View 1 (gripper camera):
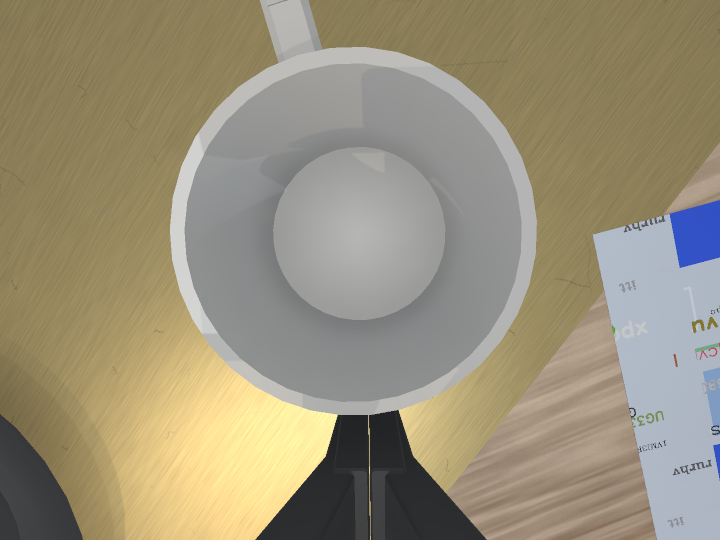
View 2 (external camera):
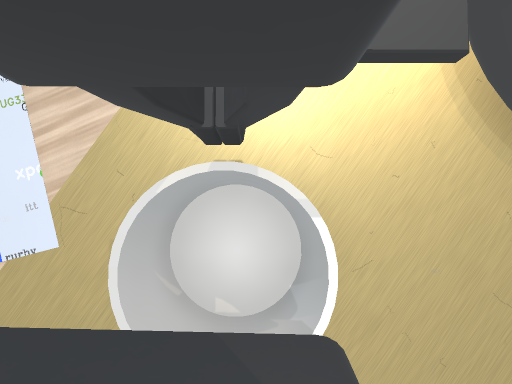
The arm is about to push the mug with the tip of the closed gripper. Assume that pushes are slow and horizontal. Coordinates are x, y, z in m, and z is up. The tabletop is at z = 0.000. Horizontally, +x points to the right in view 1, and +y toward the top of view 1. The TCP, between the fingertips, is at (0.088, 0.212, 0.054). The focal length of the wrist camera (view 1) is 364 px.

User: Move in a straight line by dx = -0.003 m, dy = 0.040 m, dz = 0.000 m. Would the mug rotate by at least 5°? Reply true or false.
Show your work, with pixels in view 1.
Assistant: The push goes from (369, 433) to (359, 320).
In view 1, it goes mostly up.
The center of mass is at (352, 222).
The push's line passes through the center of mass.
Pushing up, through the center of mass, slides it with almost no turn.
Answer: false

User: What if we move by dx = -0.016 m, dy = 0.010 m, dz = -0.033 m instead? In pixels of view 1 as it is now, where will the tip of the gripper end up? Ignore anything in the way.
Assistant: (332, 369)

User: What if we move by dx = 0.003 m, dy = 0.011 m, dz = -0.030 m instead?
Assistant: (374, 369)

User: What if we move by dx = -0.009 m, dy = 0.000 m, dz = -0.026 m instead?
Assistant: (346, 398)

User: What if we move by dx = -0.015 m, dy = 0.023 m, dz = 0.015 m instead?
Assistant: (317, 387)

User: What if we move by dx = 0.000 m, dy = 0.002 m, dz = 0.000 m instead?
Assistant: (369, 426)

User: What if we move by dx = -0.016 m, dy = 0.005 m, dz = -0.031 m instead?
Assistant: (331, 381)
